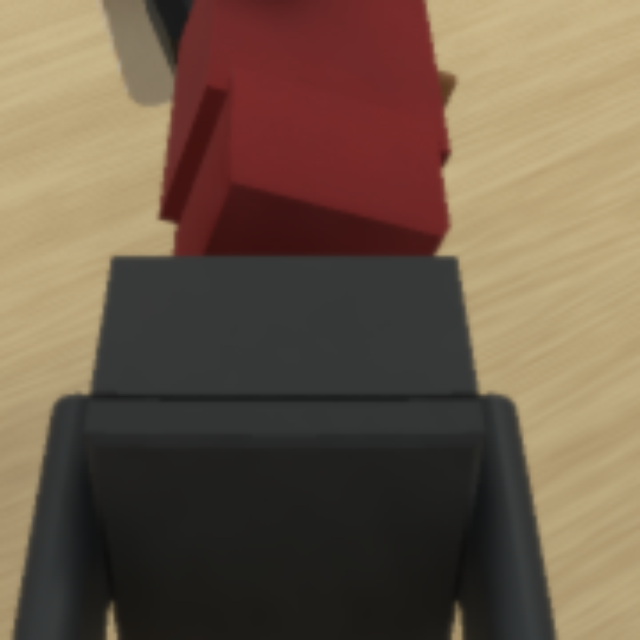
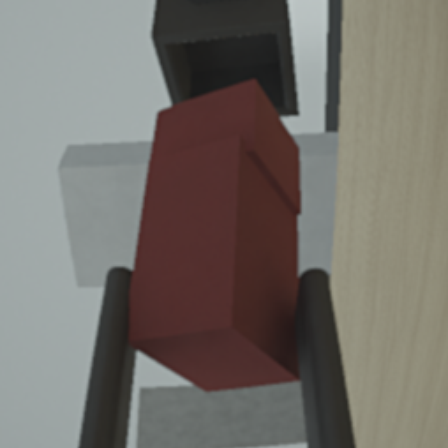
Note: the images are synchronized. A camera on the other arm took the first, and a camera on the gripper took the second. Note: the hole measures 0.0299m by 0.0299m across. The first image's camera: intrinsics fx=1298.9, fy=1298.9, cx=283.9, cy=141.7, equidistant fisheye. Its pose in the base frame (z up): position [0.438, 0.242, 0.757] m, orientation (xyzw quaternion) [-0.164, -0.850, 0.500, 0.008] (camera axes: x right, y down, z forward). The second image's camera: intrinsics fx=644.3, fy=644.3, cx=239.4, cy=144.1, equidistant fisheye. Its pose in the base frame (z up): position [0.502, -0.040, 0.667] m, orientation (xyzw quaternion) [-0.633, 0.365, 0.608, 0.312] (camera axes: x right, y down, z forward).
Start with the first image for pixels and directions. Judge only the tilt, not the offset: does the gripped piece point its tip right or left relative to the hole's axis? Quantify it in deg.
0.1° left
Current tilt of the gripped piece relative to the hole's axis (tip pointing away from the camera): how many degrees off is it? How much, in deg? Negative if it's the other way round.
2.7
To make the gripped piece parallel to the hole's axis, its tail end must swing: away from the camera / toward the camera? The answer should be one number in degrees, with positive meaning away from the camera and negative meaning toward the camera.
2.7
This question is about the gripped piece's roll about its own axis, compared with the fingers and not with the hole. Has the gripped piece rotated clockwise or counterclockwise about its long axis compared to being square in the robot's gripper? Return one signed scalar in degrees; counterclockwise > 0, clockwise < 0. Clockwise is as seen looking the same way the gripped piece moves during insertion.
27.9
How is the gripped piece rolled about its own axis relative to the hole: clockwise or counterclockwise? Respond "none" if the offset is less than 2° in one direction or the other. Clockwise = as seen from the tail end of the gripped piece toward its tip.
Counterclockwise
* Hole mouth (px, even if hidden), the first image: (284,377)
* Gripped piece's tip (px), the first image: (303,288)
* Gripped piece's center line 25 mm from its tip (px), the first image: (301,168)
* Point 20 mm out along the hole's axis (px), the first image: (284,270)
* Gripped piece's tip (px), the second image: (230,126)
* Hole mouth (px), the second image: (229,79)
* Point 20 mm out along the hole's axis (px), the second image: (230,131)
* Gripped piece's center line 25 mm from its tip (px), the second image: (226,202)
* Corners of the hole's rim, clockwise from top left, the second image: (168,46), (276,34), (285,109), (188,118)
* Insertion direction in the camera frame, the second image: [-0.01, -0.77, 0.64]
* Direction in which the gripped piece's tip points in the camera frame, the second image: [0.03, -0.77, 0.63]
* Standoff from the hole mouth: 16.0 mm
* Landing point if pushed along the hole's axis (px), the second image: (230,85)
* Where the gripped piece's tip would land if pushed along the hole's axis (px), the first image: (304,376)
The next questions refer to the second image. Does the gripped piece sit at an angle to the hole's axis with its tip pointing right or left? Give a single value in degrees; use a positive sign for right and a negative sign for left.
2.7
